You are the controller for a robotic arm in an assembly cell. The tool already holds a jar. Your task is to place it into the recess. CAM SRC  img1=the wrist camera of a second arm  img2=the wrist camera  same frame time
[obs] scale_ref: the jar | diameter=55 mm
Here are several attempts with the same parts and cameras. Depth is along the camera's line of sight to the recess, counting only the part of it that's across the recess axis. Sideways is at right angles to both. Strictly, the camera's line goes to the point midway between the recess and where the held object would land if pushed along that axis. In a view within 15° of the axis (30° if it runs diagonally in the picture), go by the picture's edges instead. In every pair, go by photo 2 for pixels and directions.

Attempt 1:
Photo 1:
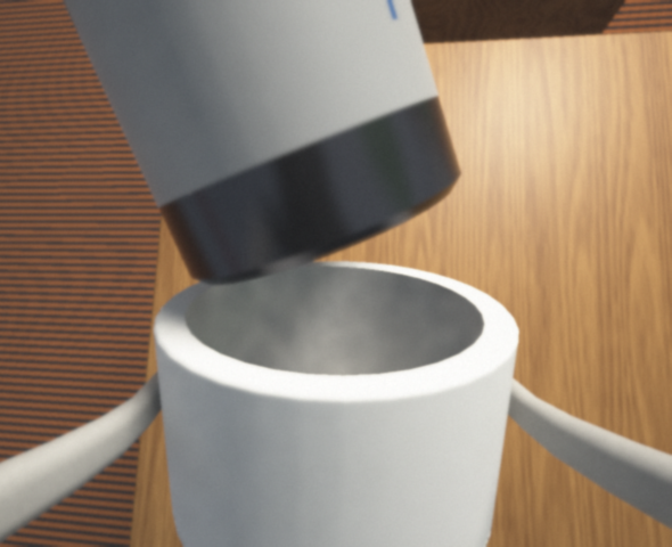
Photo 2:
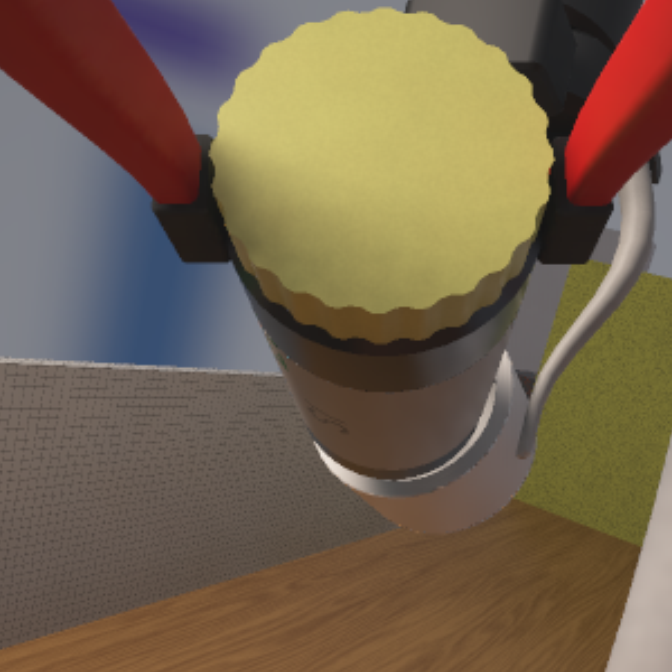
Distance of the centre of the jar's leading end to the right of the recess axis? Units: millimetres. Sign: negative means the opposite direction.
-2.8

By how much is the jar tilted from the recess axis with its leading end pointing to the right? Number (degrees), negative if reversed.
-10.7

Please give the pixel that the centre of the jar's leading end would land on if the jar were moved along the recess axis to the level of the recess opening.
(407, 410)

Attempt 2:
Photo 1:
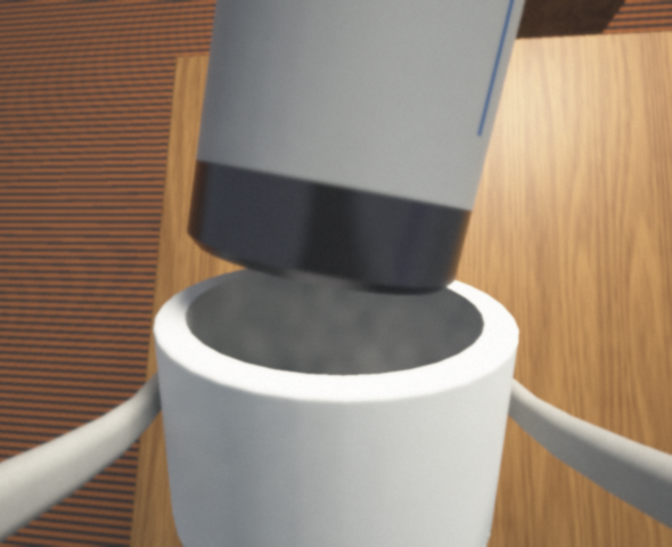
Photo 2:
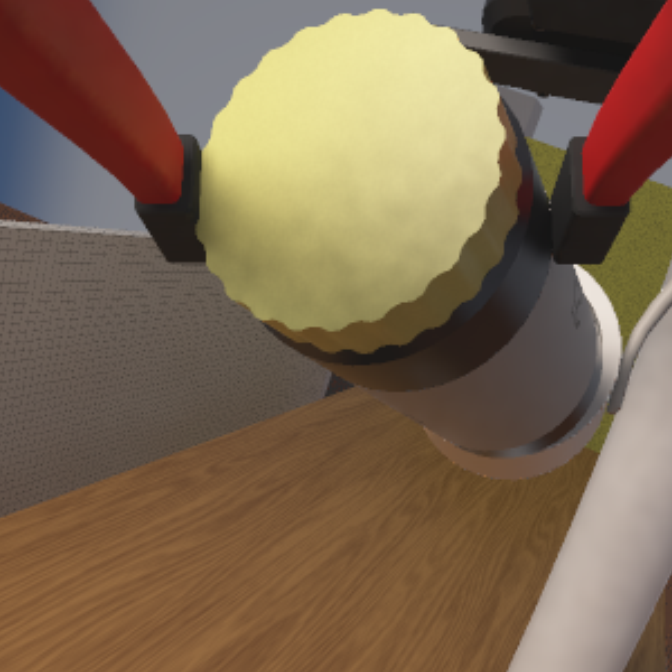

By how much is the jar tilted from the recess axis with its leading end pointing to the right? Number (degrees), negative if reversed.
11.5

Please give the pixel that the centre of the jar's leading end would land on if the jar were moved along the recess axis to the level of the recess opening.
(507, 373)

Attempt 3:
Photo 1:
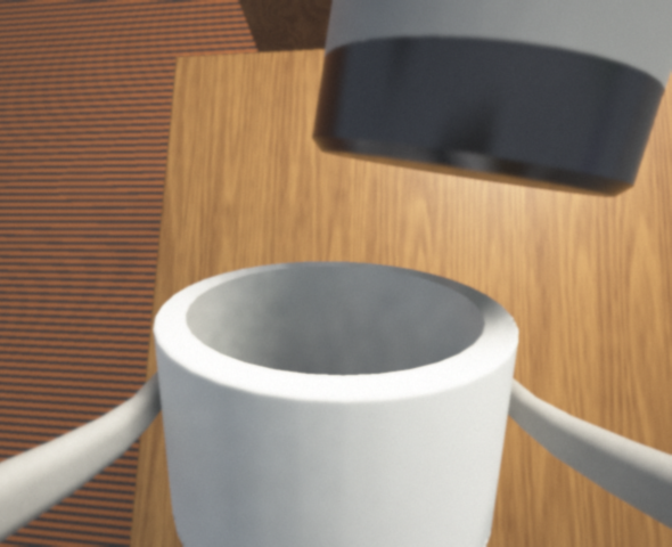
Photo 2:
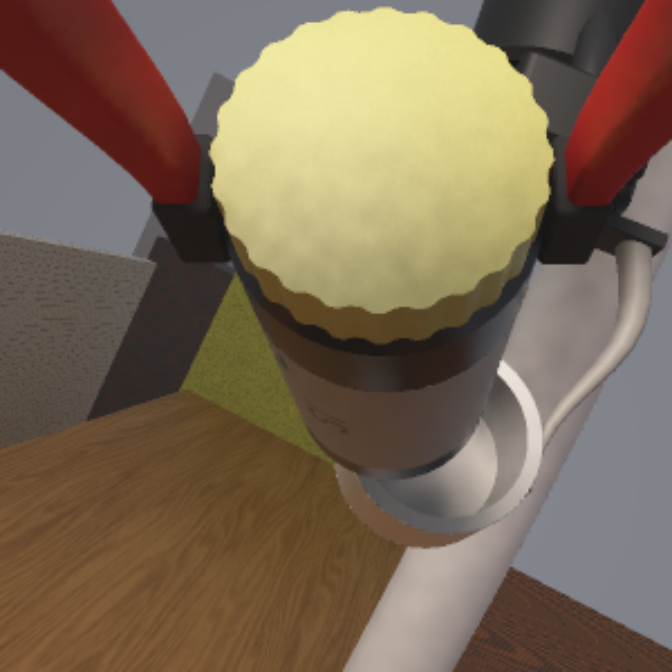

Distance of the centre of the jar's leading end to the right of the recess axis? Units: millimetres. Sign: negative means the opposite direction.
-22.1

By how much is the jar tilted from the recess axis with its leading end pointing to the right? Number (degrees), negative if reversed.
9.5

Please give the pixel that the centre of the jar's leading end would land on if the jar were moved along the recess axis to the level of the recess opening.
(380, 414)

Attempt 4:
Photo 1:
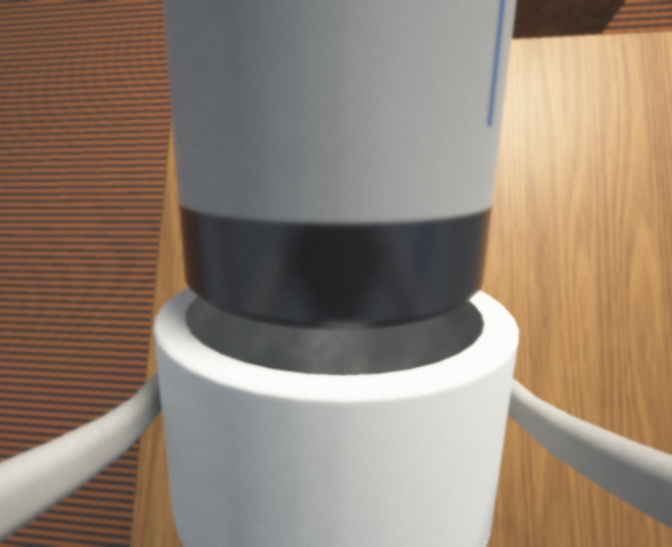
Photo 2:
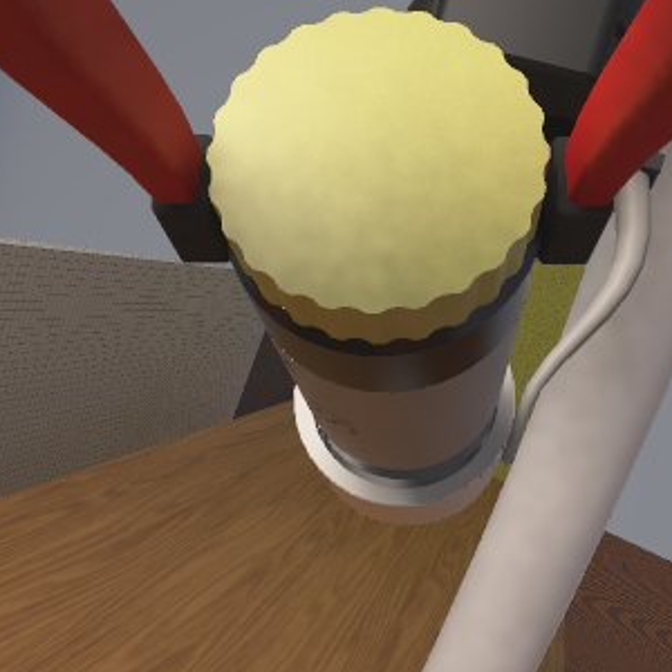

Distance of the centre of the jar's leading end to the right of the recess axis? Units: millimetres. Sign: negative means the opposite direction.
0.4

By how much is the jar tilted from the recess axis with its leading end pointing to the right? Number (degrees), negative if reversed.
0.0

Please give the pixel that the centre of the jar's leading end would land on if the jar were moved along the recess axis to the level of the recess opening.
(405, 396)
